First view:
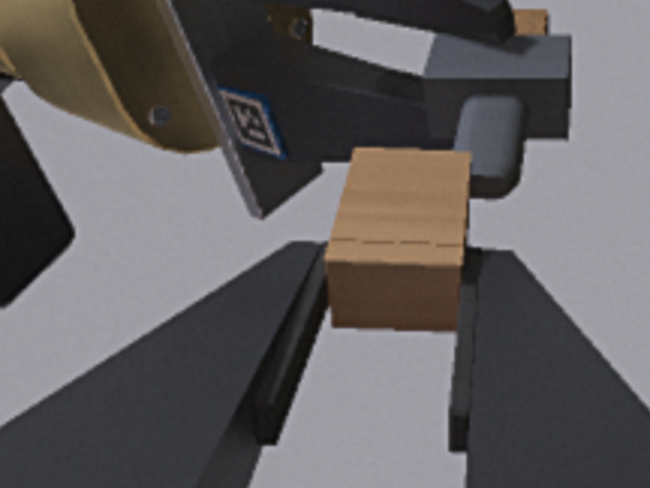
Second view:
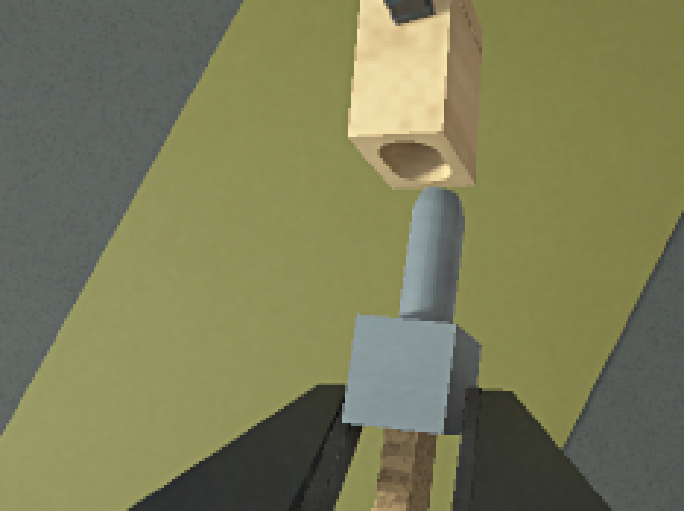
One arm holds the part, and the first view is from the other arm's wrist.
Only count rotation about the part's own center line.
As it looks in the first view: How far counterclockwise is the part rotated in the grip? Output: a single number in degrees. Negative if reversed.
-6
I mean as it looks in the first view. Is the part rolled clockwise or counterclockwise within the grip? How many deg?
6° clockwise
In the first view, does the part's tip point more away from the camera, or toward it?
Toward
